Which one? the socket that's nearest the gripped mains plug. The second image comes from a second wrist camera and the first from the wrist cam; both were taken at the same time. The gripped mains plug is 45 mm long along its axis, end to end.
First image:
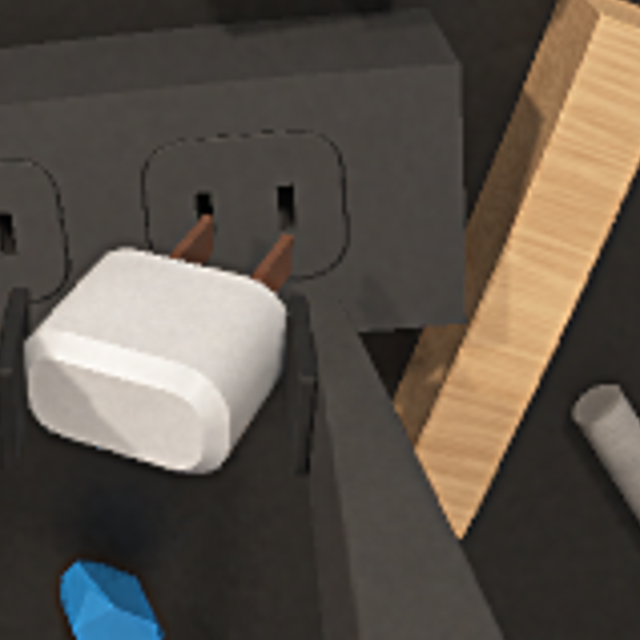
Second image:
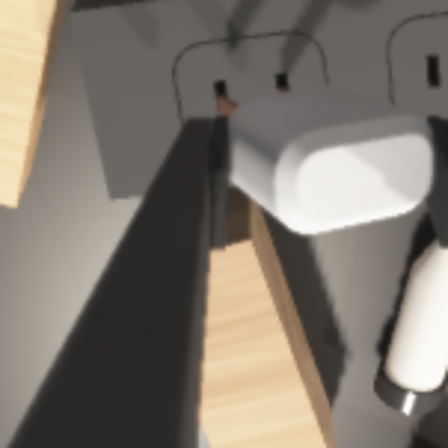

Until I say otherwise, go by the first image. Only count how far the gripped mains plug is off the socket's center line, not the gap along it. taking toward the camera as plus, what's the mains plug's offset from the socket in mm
-1.1 mm

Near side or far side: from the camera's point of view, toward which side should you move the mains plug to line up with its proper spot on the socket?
Near side

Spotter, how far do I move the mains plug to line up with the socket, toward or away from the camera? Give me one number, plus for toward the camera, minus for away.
+1.1 mm

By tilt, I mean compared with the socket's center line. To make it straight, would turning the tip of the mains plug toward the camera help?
No

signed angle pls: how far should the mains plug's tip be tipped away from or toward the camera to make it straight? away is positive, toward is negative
+5°

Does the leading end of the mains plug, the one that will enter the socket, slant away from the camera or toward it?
toward

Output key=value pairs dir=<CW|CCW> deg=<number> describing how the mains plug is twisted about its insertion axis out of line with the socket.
dir=CW deg=7

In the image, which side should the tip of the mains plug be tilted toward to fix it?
Left
